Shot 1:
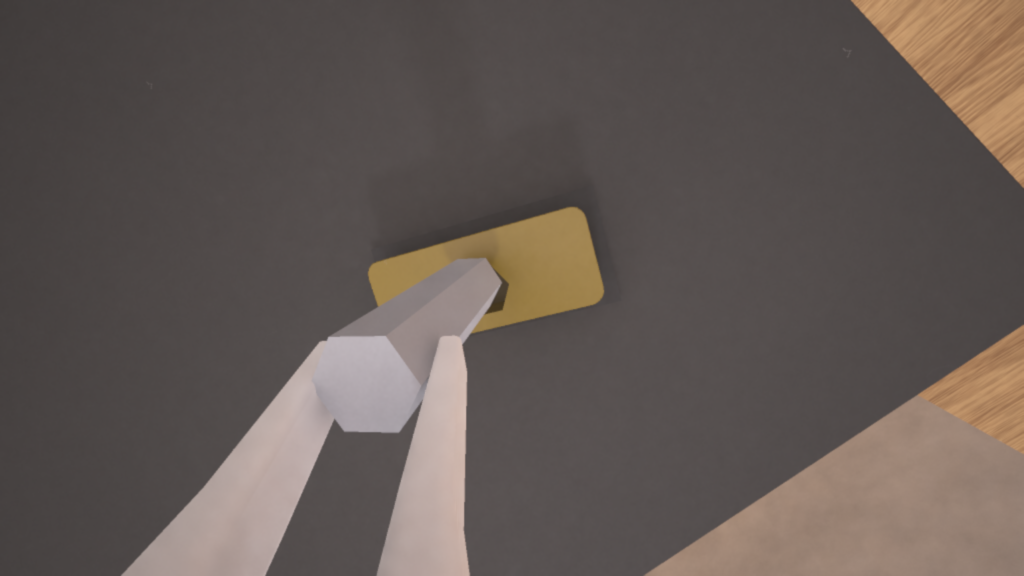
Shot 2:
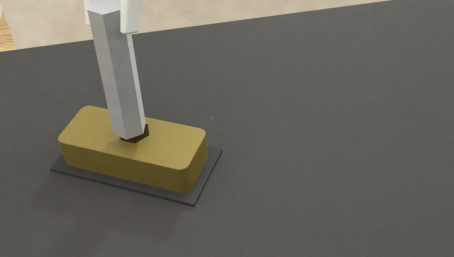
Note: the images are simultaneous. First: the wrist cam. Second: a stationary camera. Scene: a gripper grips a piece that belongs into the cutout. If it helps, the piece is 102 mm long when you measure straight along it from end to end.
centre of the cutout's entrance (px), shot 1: (483, 290)
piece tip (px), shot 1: (473, 283)
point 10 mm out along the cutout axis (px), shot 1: (478, 295)
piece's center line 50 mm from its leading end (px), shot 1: (439, 315)
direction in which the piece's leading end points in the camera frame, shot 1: [0.14, -0.23, 0.96]
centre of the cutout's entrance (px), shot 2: (133, 131)
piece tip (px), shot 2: (129, 128)
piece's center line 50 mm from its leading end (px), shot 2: (119, 72)
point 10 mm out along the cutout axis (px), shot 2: (131, 122)
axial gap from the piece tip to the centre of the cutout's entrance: 8.9 mm
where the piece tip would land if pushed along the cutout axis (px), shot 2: (131, 136)
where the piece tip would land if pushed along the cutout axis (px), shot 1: (478, 279)
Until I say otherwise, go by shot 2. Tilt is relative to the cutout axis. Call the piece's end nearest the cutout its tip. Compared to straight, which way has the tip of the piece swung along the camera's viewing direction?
Toward the camera
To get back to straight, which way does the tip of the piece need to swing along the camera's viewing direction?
Away from the camera
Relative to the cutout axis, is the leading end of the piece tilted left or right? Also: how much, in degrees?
left, 1°
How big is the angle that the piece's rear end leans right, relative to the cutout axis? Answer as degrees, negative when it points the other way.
1
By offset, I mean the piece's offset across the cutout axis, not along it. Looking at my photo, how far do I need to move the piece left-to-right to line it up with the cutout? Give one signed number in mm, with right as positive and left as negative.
+2.6 mm
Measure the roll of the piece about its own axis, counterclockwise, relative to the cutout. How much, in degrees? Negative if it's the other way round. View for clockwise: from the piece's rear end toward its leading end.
-12
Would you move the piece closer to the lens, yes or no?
No
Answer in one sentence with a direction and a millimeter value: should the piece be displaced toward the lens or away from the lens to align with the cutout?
It should be displaced 5.0 mm away from the lens.
